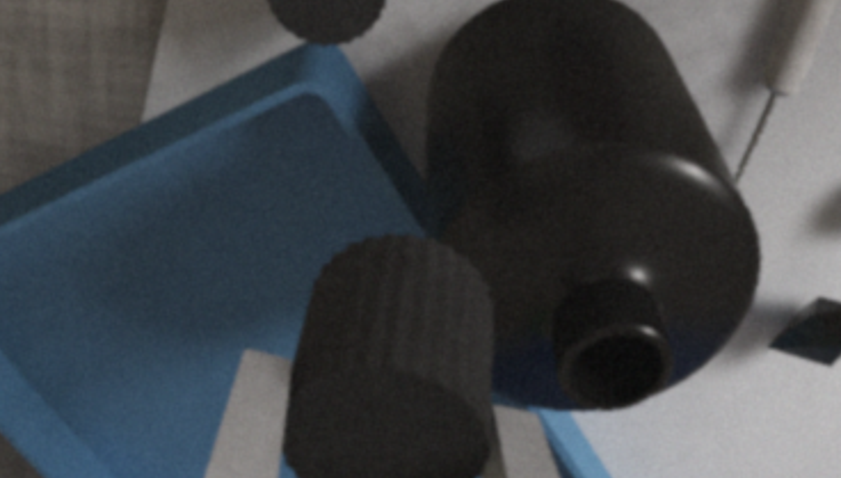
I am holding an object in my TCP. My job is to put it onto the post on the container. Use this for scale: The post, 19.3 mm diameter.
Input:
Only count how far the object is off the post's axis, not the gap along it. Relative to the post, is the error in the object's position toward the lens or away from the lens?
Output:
Toward the lens

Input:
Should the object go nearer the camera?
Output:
No

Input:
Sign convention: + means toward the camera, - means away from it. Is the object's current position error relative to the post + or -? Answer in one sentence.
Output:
The error is +.

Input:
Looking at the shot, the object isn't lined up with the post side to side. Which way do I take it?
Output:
Right

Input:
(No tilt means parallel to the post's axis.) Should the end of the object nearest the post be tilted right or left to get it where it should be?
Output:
left
